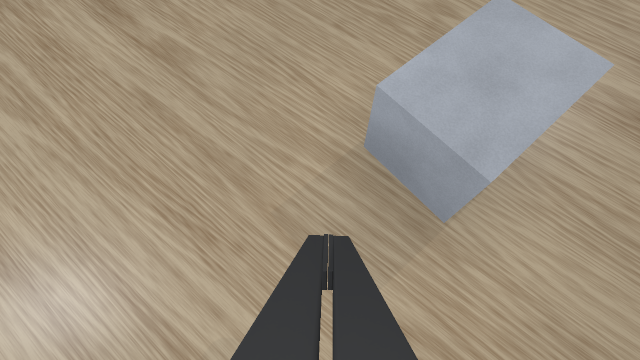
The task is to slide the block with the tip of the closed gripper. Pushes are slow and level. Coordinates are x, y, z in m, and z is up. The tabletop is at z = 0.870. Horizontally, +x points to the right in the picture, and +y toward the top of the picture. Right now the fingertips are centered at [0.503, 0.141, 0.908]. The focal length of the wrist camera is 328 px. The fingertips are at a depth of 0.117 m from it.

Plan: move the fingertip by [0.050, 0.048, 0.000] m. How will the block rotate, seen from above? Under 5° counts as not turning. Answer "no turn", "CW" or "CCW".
no turn

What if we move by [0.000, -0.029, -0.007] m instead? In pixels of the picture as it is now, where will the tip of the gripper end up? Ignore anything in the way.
[329, 331]

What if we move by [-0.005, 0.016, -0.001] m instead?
[314, 201]

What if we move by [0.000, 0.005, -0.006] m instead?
[328, 234]

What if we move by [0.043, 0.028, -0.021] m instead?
[423, 190]

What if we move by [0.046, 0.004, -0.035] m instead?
[428, 251]

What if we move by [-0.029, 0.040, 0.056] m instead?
[213, 34]
